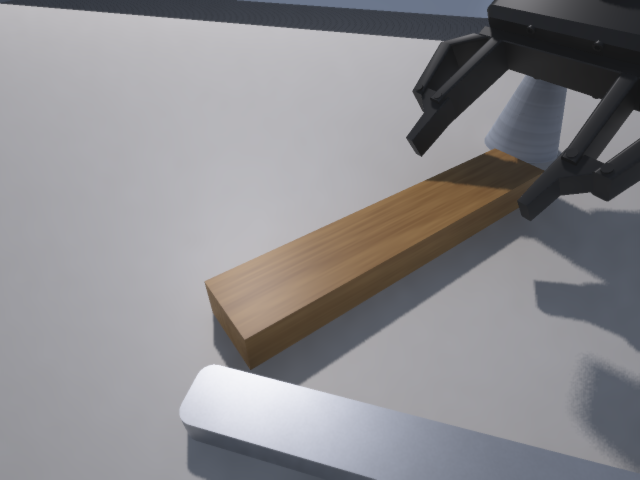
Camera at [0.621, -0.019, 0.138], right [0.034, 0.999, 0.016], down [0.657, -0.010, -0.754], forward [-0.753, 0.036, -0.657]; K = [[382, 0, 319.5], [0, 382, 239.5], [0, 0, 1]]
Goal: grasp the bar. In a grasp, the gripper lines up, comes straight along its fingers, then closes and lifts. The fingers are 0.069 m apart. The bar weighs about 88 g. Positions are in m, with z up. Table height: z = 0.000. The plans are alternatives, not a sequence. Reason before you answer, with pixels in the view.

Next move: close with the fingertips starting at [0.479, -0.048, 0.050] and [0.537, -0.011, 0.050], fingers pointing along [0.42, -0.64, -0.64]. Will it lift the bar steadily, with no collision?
Open fingertips: [238, 177] and [332, 274]
Their height above the table: 0.050 m
Way in: clear.
Between the pads: nothing. They close 0.029 m to the side of it.
Answer: No.

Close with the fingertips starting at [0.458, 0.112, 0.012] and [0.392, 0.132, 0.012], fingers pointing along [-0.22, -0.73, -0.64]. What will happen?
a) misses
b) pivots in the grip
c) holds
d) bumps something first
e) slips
Open fingertips: [543, 215] and [526, 156]
Their height above the table: 0.012 m
Way in: clear.
The fingers overlap it by 0.007 m from their tips.
They meet a corner or a slope.
That's too steep for friction to hold.
Answer: e

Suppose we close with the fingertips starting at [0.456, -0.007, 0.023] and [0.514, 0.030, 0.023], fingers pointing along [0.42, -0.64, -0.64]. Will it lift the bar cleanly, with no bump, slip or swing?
Open fingertips: [328, 198] and [425, 278]
Their height above the table: 0.023 m
Way in: clear.
The fingers overlap it by 0.007 m from their tips.
Width at the pads: 0.034 m
Once gripped, the pads press on it head-on.
Weight: about 88 g
Center of mass: [403, 231]
The pads can hold that.
Answer: Yes
